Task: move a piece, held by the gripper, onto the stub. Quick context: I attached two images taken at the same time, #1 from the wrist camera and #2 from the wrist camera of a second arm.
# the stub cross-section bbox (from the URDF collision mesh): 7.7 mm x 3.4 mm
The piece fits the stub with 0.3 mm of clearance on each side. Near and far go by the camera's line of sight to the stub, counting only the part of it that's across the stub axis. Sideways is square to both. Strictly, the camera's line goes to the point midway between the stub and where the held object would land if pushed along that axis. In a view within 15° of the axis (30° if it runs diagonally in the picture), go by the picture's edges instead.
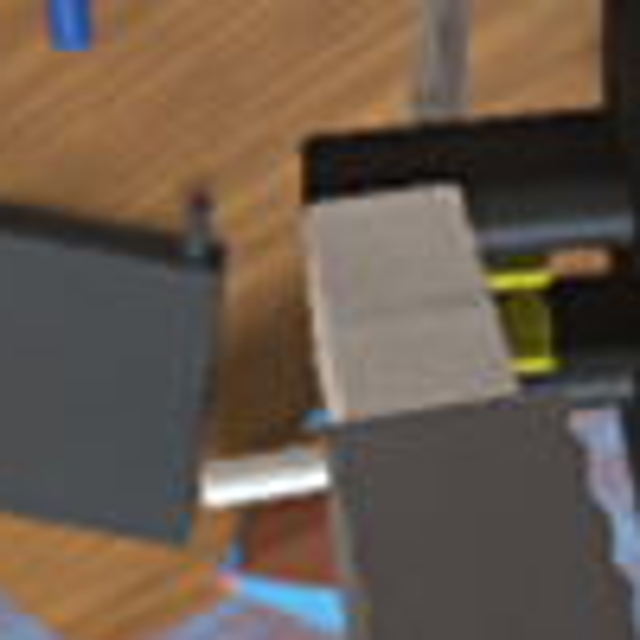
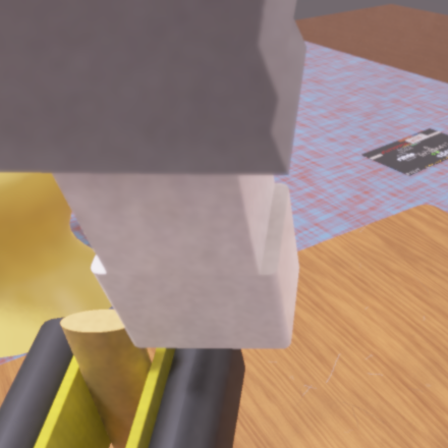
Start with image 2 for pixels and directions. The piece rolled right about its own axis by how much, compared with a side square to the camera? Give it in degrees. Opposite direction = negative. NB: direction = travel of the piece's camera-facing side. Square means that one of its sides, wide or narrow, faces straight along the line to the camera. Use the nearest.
-23

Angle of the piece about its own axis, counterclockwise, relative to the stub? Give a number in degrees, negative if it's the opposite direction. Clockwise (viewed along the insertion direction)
-1

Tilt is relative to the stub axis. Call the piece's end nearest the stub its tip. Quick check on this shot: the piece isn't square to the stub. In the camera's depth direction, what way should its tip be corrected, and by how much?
Toward the camera, 12°

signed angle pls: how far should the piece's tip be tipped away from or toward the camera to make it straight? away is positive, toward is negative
-12°

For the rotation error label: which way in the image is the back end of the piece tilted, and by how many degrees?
Left, 6°

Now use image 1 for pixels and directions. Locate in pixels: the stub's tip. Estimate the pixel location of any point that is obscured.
(411,392)

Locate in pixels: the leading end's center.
(385,277)

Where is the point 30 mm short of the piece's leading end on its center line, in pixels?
(469,585)

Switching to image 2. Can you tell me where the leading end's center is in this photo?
(221,303)

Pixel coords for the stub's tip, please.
(99,320)

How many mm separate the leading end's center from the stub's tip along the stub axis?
1.4 mm

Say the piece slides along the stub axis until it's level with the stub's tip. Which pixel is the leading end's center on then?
(223,313)

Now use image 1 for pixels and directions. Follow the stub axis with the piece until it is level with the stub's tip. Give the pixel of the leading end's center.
(387,264)

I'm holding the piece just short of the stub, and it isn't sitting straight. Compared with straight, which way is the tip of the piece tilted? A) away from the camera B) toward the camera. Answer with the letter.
A

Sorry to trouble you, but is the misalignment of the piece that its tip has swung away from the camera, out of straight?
Yes

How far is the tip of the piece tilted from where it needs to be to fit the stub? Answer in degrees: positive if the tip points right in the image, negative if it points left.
-13°

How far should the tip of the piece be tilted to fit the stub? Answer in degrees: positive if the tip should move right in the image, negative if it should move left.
+13°
